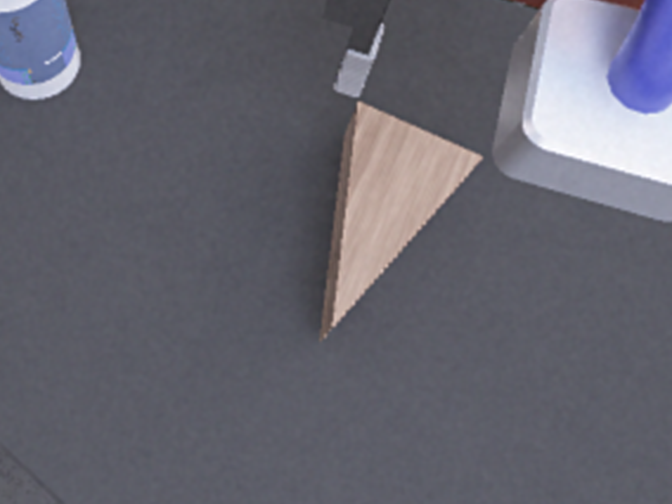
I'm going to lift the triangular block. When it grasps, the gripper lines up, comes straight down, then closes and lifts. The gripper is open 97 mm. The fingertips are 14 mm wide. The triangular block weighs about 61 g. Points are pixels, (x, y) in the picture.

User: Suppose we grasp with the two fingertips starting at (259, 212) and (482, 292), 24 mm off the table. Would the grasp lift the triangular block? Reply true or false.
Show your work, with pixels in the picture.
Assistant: Way in: clear.
The fingers overlap it by 12 mm from their tips.
Width at the pads: 27 mm
Once gripped, the pads press on it about 15° from head-on.
Weight: about 61 g
Center of mass: (383, 203), 26 mm horizontally from the middle of where it's gripped
The pads can hold that.
Answer: true
